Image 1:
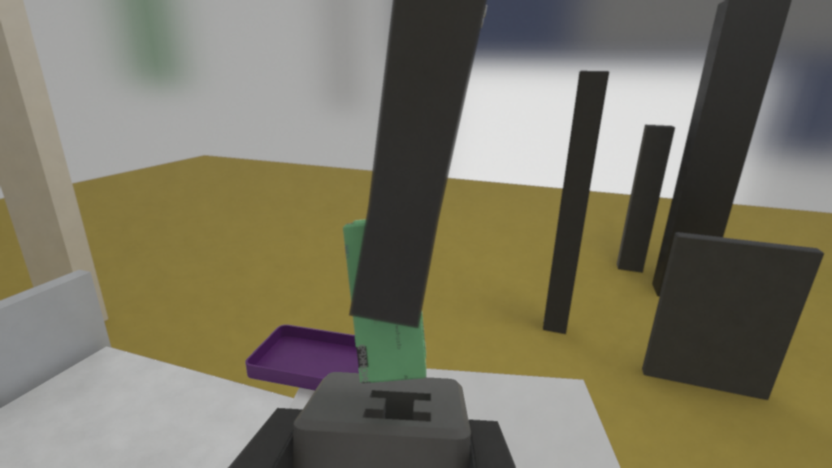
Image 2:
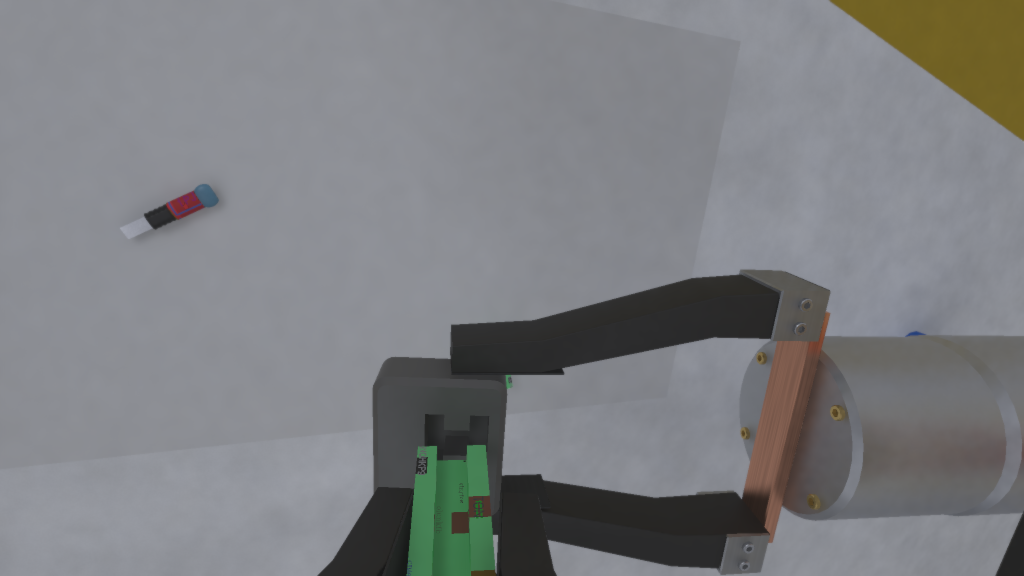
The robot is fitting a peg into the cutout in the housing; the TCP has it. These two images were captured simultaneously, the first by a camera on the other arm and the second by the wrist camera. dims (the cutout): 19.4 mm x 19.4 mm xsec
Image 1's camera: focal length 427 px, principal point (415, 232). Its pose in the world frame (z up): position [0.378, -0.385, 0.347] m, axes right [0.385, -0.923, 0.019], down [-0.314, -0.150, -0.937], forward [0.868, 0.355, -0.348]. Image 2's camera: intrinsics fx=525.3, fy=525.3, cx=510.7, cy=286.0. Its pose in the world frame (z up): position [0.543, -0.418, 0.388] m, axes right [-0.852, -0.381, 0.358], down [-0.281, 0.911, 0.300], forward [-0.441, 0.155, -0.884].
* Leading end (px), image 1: (395, 368)
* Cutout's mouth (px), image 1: (399, 404)
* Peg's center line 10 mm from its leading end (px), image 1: (392, 336)
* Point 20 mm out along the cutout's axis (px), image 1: (402, 339)
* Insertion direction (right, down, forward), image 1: [-0.04, 1.00, 0.03]
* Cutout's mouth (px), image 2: (456, 443)
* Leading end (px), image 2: (451, 469)
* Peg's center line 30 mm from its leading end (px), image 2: (451, 562)
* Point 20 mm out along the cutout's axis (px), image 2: (452, 485)
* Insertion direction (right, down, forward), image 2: [-0.05, -0.29, 0.96]
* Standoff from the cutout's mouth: 10.8 mm
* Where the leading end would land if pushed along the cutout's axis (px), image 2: (453, 447)
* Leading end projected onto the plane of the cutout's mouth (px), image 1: (394, 403)
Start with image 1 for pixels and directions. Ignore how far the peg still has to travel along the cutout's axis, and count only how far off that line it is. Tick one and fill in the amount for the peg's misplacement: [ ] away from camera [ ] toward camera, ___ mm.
Away from camera, 0.7 mm
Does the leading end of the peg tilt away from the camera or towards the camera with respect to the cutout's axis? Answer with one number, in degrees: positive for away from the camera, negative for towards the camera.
3.1
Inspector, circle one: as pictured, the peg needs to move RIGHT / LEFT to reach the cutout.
Right
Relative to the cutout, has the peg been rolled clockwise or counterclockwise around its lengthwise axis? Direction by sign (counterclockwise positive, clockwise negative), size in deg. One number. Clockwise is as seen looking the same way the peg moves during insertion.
0.9
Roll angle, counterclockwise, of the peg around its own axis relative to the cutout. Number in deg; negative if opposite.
0.9
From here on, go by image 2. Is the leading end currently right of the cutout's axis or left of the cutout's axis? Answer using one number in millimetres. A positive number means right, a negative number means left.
-0.6
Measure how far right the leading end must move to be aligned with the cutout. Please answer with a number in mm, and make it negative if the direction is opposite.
0.6
